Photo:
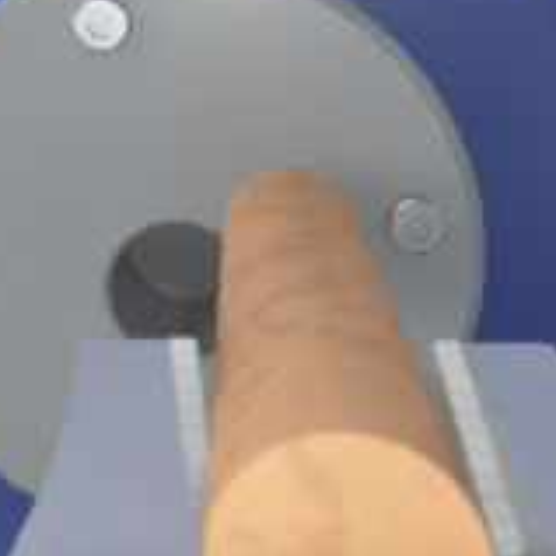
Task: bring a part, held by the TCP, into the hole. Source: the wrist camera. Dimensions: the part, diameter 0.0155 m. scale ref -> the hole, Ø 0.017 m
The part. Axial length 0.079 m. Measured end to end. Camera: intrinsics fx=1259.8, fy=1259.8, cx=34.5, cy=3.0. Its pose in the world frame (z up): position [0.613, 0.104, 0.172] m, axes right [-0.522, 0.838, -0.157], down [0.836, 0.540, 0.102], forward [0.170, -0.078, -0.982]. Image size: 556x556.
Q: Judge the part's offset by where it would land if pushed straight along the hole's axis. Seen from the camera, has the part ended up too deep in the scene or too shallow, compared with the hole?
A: Too shallow
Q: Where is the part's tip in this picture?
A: (290, 232)
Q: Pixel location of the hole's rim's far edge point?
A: (179, 363)
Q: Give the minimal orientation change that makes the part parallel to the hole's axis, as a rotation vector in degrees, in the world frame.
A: [-2, 2, 0]
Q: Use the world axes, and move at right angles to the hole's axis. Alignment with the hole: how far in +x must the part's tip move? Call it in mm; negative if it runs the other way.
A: +14.1
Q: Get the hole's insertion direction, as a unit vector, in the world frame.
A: [0.00, 0.00, -1.00]
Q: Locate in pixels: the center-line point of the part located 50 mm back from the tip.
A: (315, 385)
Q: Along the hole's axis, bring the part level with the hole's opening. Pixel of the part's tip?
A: (290, 229)
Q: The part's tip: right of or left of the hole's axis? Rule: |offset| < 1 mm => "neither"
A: Right
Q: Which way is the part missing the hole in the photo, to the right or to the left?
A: It's missing it to the right.
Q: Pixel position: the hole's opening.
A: (179, 294)
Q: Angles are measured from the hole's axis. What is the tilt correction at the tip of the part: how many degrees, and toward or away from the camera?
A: 3° toward the camera
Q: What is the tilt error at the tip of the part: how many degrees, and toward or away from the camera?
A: 3° away from the camera
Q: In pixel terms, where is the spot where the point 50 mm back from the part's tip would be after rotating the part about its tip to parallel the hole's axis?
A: (318, 414)
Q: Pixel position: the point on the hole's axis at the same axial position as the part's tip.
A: (178, 298)
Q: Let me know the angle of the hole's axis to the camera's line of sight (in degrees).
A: 19 deg
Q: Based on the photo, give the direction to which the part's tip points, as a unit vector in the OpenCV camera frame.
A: [0.16, -0.06, 0.99]
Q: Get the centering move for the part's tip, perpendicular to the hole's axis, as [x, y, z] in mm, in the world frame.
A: [14.1, -6.3, 0.0]
